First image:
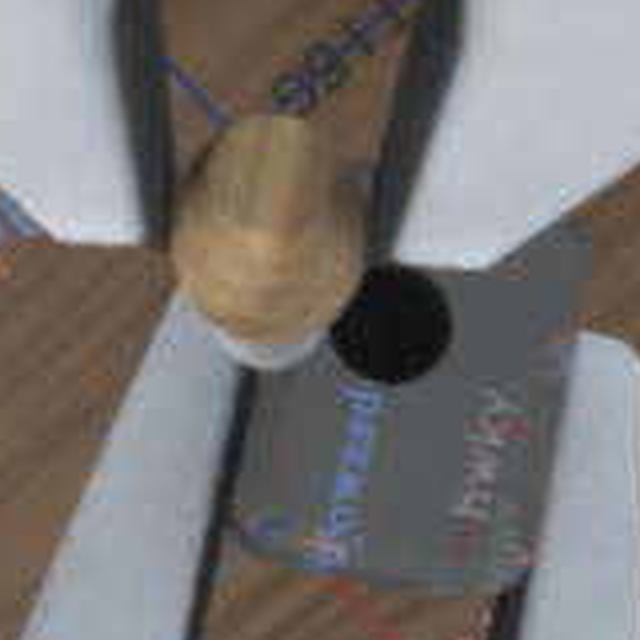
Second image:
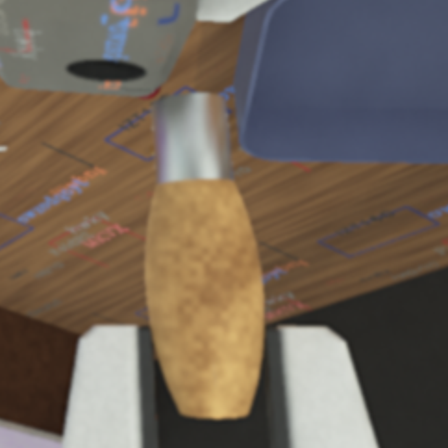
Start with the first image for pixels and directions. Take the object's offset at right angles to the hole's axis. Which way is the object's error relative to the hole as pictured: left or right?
Left
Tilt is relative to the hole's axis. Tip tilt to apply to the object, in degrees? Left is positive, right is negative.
+6°
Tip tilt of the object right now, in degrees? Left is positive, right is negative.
-6°
